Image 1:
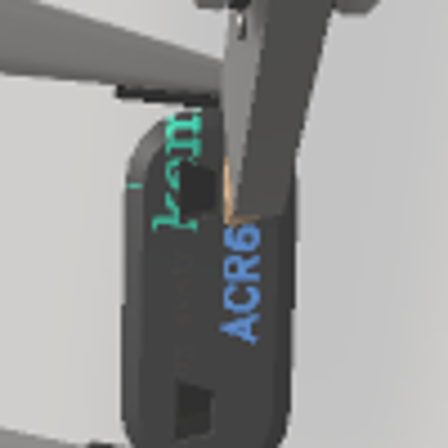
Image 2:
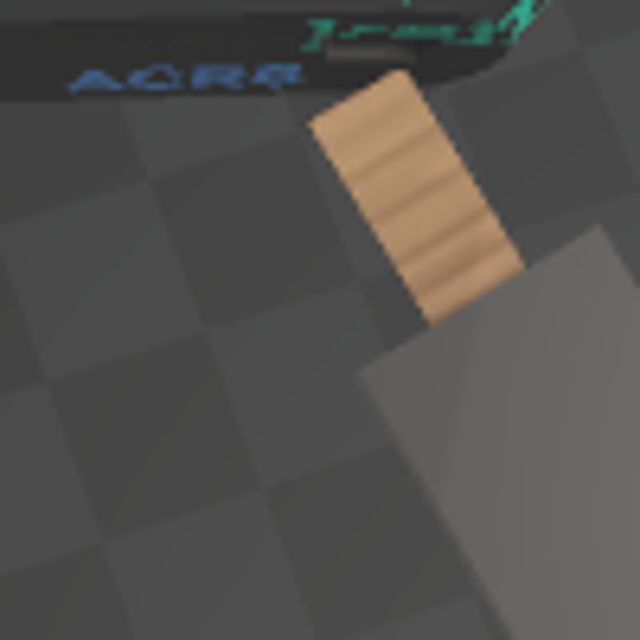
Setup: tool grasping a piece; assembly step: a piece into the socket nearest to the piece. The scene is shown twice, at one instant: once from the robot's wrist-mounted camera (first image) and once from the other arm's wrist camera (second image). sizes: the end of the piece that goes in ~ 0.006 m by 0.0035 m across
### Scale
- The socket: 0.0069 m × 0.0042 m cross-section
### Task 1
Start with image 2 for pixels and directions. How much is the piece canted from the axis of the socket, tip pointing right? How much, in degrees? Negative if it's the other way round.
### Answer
-28
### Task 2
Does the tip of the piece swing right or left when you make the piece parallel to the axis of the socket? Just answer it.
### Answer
right
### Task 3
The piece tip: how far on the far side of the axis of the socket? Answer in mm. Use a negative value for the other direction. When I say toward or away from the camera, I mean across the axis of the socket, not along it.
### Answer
4.3
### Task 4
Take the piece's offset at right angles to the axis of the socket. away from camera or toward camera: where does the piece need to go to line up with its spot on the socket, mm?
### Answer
toward camera, 4.3 mm
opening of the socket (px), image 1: [200, 192]
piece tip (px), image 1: [241, 202]
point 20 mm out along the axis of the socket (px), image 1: [201, 202]
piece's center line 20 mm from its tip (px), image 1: [257, 112]
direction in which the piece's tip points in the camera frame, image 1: [-0.02, 0.35, 0.93]
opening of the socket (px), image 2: [379, 47]
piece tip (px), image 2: [353, 100]
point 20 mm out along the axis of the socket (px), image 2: [402, 432]
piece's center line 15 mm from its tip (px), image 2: [498, 339]
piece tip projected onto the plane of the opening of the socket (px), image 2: [351, 71]
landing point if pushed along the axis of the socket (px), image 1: [240, 202]
